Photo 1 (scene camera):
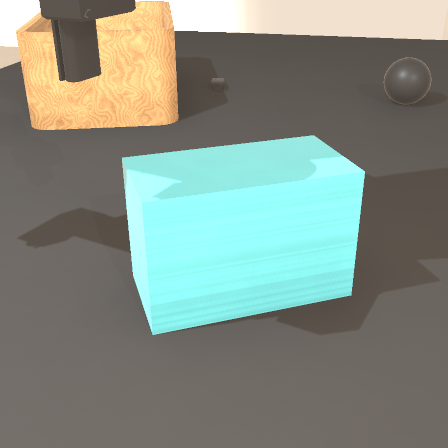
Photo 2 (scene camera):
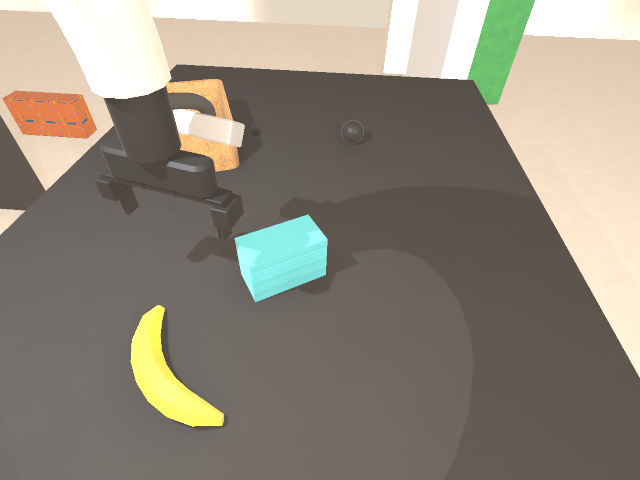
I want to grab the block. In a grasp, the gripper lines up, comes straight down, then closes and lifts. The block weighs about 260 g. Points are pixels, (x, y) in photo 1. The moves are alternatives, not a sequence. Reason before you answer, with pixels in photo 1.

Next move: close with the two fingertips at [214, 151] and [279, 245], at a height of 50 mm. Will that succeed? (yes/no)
Way in: clear.
The fingers overlap it by 12 mm from their tips.
Width at the pads: 49 mm
Once gripped, the pads press on it head-on.
Weight: about 260 g
Center of mass: [239, 228], 1 mm horizontally from the middle of where it's gripped
The pads can hold that.
Answer: yes

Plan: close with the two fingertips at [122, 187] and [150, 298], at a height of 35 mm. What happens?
Way in: clear.
The fingers overlap it by 27 mm from their tips.
Width at the pads: 49 mm
Once gripped, the pads press on it head-on.
Weight: about 260 g
Center of mass: [239, 228], 46 mm horizontally from the middle of where it's gripped
The pads can hold that.
Answer: It's held firmly, and lifts cleanly.

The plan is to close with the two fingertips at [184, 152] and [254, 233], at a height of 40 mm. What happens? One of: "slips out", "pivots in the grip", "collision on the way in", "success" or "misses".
Way in: a finger hits the block at [273, 182].
Answer: collision on the way in
